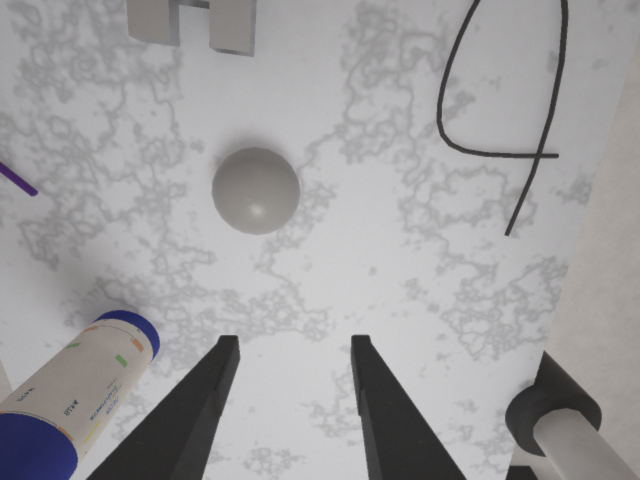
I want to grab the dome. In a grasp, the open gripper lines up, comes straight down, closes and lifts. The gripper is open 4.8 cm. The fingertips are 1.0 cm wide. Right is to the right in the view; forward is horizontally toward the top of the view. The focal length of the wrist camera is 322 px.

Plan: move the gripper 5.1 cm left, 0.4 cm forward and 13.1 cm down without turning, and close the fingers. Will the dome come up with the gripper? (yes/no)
no

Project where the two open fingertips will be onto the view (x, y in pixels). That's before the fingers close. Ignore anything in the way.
[213, 238] and [272, 238]

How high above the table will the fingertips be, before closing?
2.0 cm

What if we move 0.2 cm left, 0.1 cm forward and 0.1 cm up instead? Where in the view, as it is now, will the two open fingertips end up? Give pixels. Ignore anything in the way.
[234, 347] and [346, 347]

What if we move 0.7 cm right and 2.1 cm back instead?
[259, 385] and [364, 384]

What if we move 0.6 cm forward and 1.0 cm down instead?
[243, 321] and [348, 320]

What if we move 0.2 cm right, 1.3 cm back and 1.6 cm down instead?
[252, 347] and [350, 347]

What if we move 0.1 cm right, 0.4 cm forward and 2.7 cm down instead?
[253, 306] and [348, 306]

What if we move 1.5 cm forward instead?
[236, 318] and [351, 317]

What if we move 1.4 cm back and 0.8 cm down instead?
[246, 361] and [348, 361]
